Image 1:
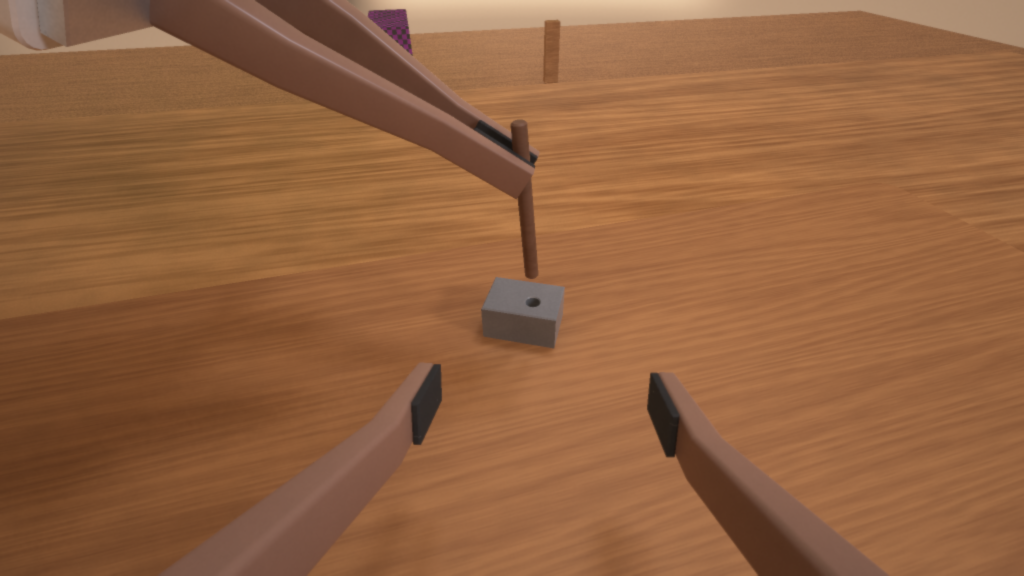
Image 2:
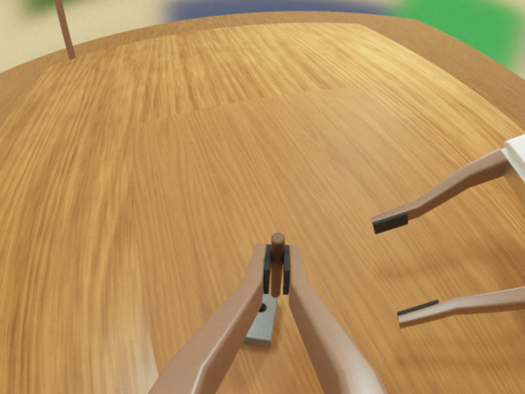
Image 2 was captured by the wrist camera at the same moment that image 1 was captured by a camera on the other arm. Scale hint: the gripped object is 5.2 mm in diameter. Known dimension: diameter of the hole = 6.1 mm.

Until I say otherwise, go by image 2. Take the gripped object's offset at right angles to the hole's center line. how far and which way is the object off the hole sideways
7.6 mm right
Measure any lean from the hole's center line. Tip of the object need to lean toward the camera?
Yes
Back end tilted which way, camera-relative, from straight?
Toward the camera.
